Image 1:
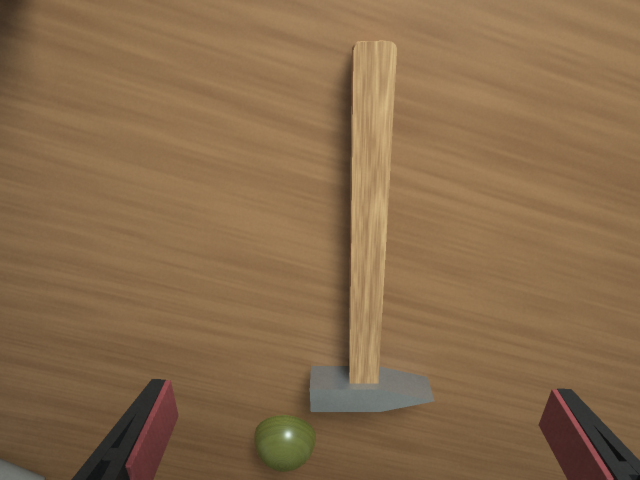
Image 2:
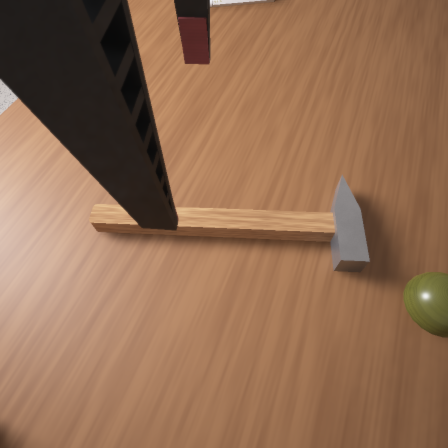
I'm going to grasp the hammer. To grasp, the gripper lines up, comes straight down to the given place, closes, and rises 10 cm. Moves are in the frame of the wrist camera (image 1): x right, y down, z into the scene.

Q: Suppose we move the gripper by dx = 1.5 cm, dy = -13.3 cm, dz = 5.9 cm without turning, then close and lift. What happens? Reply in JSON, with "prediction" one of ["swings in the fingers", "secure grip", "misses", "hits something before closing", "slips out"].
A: {"prediction": "swings in the fingers"}

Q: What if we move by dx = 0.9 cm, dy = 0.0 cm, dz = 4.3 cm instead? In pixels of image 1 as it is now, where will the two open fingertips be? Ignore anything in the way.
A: (235, 356) and (507, 362)

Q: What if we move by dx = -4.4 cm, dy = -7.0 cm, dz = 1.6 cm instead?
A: (62, 173) and (385, 178)

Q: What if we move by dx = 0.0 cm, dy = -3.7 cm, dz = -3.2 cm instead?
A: (122, 285) and (627, 295)

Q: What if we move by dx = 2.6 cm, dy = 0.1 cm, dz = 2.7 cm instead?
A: (271, 373) and (573, 379)
